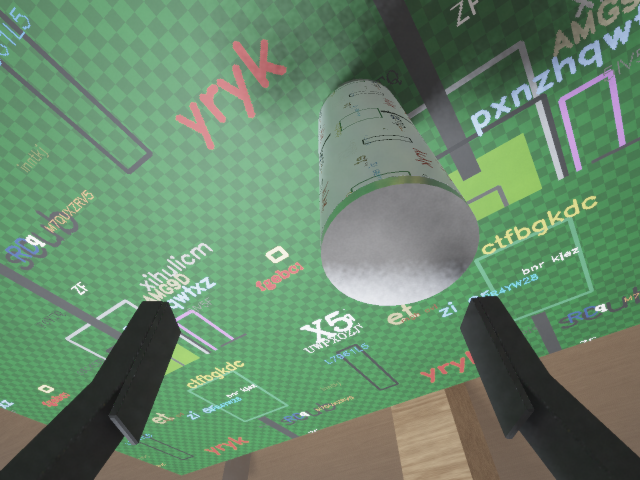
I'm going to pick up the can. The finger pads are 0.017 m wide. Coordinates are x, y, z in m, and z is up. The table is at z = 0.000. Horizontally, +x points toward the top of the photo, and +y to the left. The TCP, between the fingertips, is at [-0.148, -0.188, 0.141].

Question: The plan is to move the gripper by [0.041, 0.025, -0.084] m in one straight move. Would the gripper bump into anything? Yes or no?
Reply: Yes
